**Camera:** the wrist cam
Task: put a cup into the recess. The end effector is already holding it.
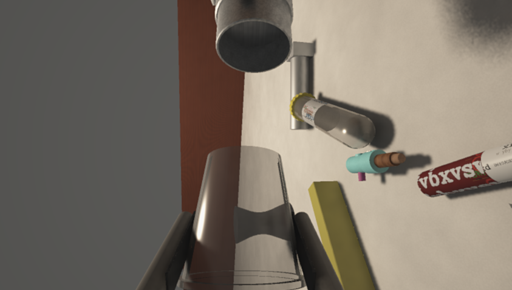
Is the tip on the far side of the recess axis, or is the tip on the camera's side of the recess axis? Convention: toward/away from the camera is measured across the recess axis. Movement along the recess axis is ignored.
Camera's side
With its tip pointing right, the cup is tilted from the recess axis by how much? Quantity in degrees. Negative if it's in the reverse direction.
0
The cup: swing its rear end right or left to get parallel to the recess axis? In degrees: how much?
0°
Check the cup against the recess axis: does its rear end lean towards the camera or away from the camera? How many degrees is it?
0°
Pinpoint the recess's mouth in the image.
[254, 49]
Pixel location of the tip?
[244, 158]
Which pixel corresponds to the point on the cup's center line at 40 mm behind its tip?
[242, 266]
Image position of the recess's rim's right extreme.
[289, 50]
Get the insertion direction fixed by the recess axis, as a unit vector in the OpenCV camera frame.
[0.00, -0.93, 0.36]
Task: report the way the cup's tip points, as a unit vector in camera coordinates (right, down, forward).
[0.00, -0.93, 0.36]
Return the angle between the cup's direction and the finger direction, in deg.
57°
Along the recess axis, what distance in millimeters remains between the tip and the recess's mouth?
57.6 mm
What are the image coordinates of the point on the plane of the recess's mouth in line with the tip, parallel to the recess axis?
[246, 47]
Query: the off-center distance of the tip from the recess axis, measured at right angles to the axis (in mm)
4.2 mm
